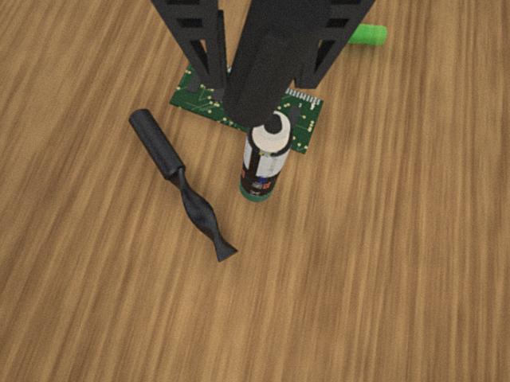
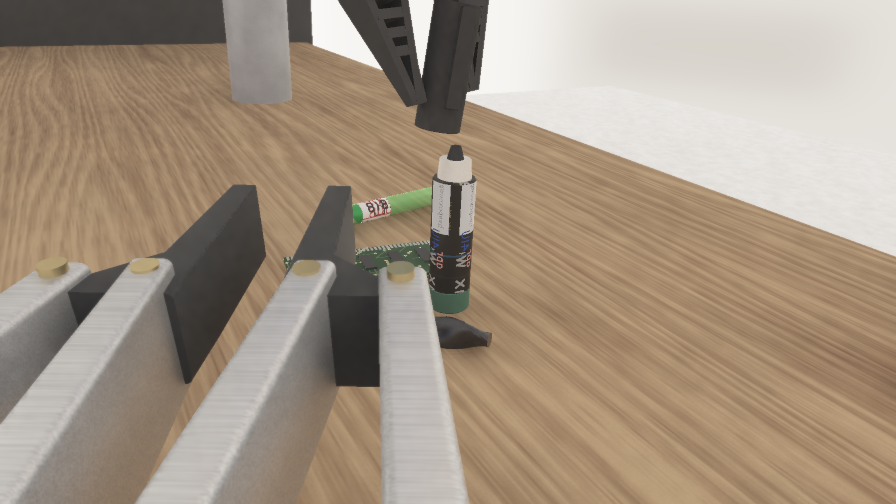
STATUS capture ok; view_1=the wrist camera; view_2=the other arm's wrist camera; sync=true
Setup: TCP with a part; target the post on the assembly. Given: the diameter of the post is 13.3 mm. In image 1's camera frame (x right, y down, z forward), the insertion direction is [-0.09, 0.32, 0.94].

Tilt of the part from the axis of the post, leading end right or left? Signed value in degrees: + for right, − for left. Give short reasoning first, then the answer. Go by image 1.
Leading end at [248, 104]
30 mm back along its center line: [275, 41]
If it were straight, that would be at [257, 36]
The difference has a component of 19.1 px right
At about 4.2 px/mm, that's 19.1 / 4.2 = 4.5 mm
Its back end leans asin(4.5 / 30) = 9° that way, so its leading end points left
So: -9
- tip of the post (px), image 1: [275, 118]
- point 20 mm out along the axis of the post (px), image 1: [285, 83]
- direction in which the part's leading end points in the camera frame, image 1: [-0.24, 0.29, 0.93]
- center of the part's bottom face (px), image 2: [437, 128]
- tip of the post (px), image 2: [456, 146]
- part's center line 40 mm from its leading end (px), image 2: [456, 12]
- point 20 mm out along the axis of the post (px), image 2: [458, 92]
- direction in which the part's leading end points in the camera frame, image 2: [-0.17, 0.93, 0.33]
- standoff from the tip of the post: 7.7 mm
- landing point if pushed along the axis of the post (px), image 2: [436, 149]
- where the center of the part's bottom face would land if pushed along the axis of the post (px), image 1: [246, 116]
